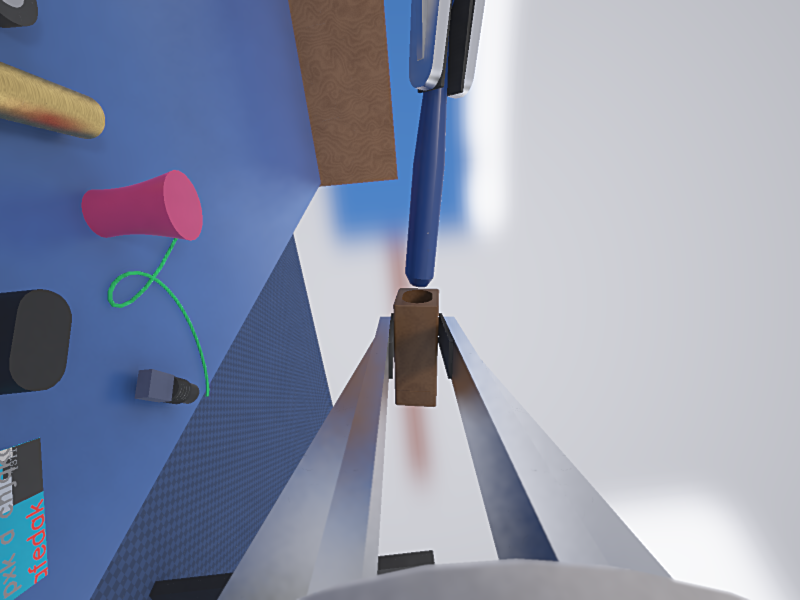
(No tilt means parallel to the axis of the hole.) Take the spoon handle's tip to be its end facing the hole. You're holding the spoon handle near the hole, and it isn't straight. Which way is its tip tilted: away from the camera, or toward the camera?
toward
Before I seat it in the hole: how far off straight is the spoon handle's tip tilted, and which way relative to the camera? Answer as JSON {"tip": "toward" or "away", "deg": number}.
{"tip": "toward", "deg": 3}
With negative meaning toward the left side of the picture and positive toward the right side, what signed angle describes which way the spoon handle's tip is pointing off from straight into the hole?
-5°
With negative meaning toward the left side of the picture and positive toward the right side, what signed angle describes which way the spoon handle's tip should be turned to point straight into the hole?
+5°
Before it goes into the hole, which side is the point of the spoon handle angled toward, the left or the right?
It's angled toward the left.
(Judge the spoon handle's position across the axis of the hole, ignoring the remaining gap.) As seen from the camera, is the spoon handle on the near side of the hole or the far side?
far
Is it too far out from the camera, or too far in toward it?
Too far out from the camera, 6.4 mm.
